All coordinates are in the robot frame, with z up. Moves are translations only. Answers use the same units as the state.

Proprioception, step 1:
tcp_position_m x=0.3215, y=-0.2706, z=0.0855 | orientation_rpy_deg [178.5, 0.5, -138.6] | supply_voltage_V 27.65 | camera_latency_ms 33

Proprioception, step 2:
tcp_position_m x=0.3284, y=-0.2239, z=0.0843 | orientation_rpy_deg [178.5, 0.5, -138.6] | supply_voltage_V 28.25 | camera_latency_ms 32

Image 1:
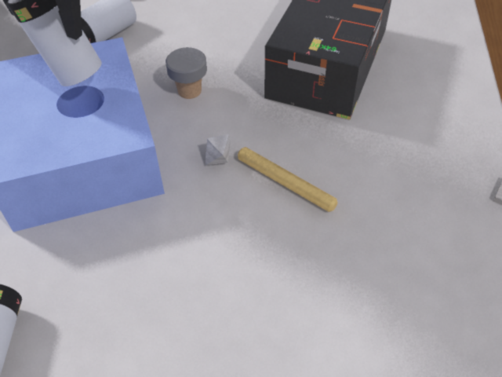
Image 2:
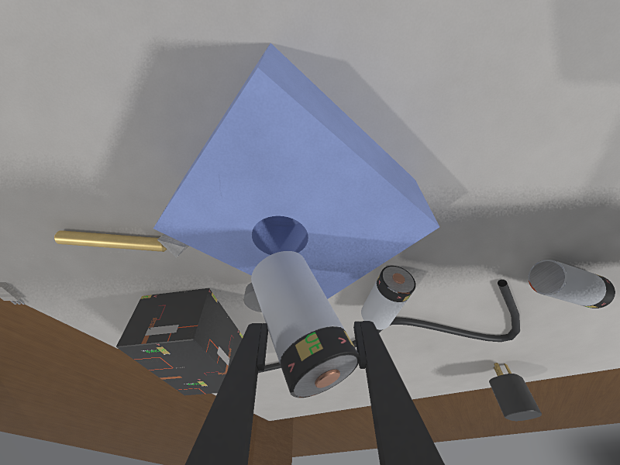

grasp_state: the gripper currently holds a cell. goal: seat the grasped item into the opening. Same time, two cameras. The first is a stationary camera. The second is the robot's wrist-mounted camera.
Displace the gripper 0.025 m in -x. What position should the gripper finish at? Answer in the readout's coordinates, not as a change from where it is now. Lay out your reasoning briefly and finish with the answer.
Now at x=0.3284, y=-0.2239, z=0.0843
Move by x=-0.0250, y=0.0000, z=0.0000
x: 0.3284 - 0.0250 = 0.3034
y: -0.2239 + 0.0000 = -0.2239
z: 0.0843 + 0.0000 = 0.0843
Answer: x=0.3034, y=-0.2239, z=0.0843
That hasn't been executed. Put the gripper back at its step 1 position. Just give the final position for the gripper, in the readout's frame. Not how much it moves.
x=0.3215, y=-0.2706, z=0.0855
